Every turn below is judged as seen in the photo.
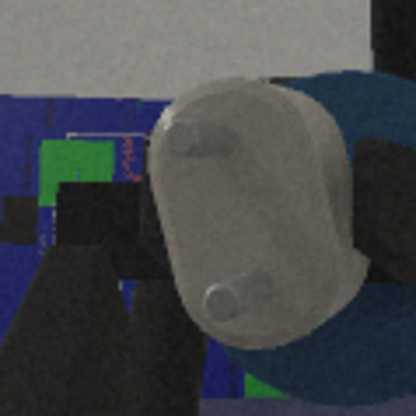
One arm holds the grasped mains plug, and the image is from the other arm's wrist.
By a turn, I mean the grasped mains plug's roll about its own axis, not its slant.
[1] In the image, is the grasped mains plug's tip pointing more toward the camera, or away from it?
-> Toward
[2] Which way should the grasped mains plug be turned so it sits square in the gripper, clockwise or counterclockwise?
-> Clockwise
